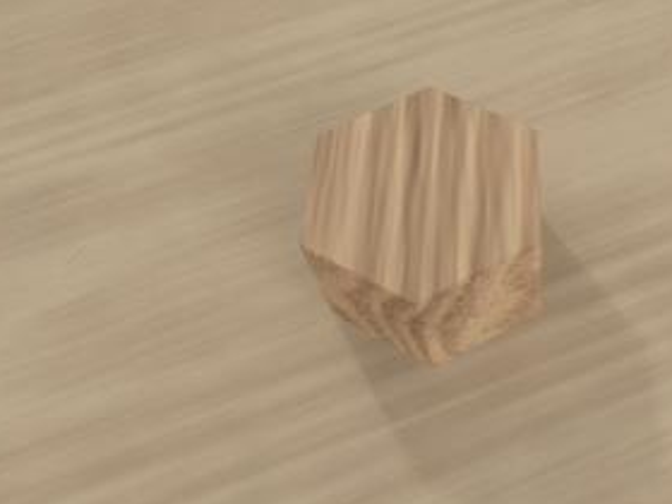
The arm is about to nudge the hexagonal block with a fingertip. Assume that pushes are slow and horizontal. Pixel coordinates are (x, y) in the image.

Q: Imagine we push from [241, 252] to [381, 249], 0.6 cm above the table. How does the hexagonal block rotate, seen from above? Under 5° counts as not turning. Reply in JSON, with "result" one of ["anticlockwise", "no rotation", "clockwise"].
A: {"result": "no rotation"}
